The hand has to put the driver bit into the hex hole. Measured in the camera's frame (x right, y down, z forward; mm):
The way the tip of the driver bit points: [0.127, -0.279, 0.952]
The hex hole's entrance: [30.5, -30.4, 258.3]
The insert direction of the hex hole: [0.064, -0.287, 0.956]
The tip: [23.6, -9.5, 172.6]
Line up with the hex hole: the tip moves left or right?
Right

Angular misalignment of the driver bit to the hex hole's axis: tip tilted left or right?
Right

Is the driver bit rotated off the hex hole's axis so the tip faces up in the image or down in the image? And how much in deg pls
0°

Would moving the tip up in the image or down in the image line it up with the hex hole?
Down
